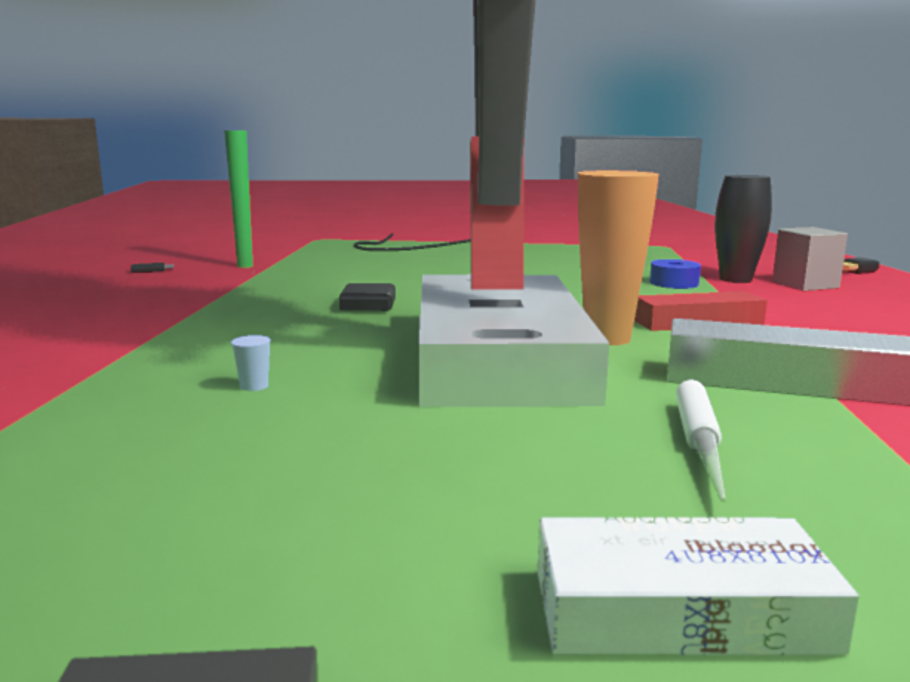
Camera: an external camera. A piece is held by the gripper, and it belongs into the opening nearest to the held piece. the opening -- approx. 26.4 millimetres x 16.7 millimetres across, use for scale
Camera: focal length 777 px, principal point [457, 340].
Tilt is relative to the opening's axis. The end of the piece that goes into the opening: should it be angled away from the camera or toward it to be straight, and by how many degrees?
Away from the camera, 11°
